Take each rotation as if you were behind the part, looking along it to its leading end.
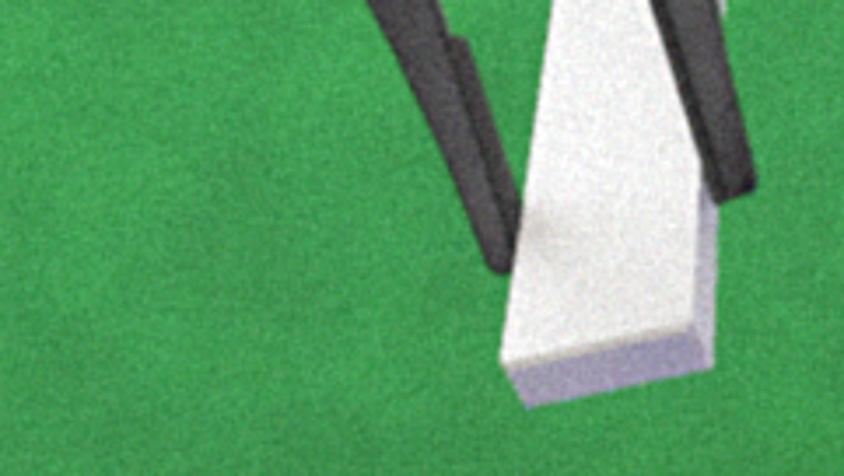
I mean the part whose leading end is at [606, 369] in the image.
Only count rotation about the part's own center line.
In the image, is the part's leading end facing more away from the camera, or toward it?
Toward

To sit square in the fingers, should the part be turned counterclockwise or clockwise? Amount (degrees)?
2° clockwise
